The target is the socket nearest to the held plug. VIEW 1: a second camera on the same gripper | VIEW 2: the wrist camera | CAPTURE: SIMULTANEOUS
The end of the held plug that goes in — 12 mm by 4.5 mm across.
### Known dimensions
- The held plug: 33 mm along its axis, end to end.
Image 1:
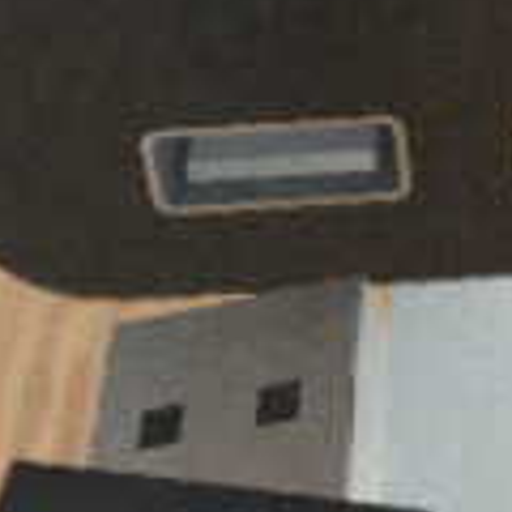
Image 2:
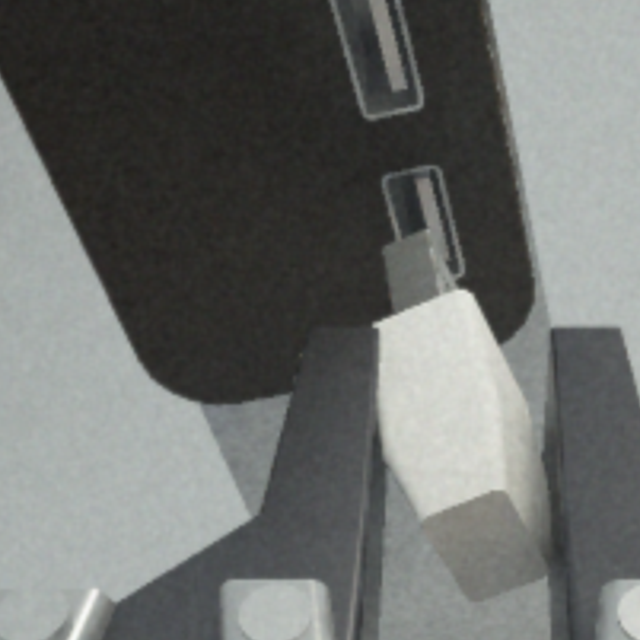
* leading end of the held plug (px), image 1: (251, 325)
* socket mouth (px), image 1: (277, 165)
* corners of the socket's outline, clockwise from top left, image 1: (149, 137), (394, 122), (403, 192), (163, 207)
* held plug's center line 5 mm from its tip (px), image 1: (238, 429)
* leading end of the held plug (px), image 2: (429, 286)
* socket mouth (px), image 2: (424, 227)
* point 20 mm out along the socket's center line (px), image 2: (436, 361)
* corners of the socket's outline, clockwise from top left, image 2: (384, 178), (435, 167), (461, 273), (413, 282)
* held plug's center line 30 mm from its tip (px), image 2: (479, 516)
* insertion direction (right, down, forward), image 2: [-0.07, -0.70, 0.71]
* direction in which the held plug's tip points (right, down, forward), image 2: [-0.14, -0.67, 0.73]
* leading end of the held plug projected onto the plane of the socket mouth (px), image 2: (424, 227)
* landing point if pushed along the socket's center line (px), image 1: (277, 165)
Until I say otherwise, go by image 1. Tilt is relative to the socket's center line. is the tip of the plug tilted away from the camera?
no
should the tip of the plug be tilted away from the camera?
yes
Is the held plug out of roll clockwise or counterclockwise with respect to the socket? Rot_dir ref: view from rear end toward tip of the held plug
counterclockwise
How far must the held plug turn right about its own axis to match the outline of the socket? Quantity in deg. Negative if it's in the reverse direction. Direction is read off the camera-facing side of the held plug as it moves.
11
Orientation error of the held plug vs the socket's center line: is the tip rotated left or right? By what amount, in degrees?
left, 2°
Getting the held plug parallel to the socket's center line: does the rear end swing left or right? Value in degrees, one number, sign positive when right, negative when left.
-2
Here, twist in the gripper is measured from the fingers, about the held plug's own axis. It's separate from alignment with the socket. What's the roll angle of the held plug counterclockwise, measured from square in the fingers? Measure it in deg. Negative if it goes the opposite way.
22
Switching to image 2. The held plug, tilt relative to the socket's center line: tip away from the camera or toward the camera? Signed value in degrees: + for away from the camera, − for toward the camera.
2
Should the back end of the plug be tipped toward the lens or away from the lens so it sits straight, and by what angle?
Away from the lens, 2°
